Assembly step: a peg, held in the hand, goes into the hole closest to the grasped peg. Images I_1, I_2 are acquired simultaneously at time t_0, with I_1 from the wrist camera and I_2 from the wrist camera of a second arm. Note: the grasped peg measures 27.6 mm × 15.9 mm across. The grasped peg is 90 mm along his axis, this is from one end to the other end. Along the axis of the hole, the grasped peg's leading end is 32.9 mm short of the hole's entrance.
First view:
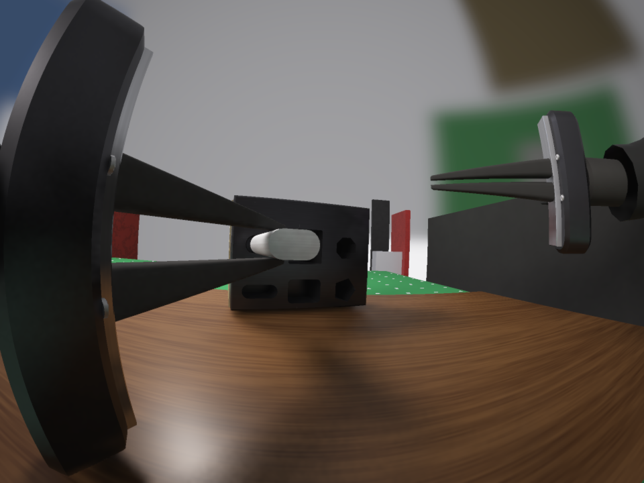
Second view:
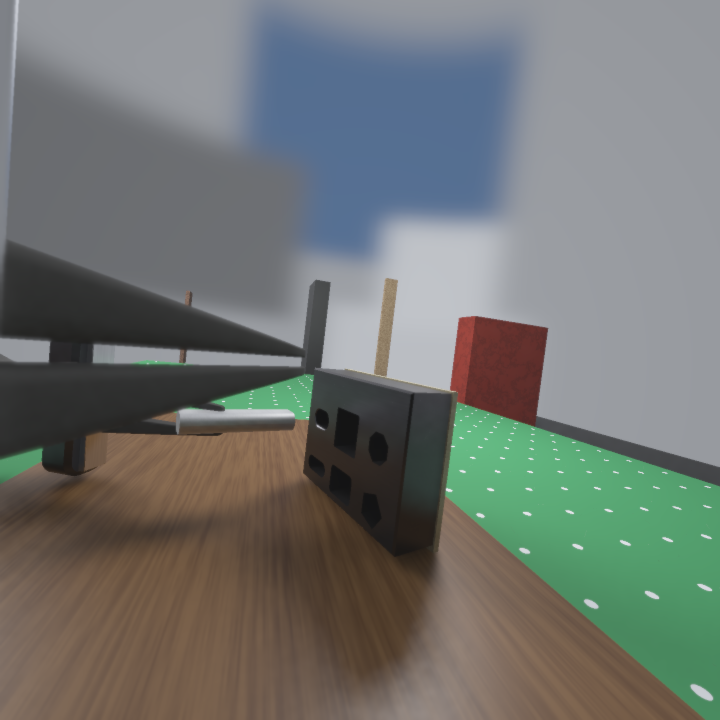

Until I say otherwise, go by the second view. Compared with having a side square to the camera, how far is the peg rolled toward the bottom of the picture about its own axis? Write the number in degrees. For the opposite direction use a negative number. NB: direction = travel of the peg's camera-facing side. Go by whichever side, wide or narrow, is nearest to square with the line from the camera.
14

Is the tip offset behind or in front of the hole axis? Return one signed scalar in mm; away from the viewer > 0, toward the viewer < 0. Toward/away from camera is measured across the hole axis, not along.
0

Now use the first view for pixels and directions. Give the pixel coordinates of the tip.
[266, 244]

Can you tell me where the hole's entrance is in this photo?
[260, 244]

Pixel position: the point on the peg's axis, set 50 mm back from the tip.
[278, 244]

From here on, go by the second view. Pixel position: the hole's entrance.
[321, 419]

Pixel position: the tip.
[289, 419]

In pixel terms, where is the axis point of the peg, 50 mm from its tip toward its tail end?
[232, 420]

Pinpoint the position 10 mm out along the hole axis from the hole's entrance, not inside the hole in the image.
[312, 419]

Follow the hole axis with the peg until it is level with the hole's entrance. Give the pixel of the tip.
[321, 419]

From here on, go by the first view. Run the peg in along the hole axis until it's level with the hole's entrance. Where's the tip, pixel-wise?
[261, 244]
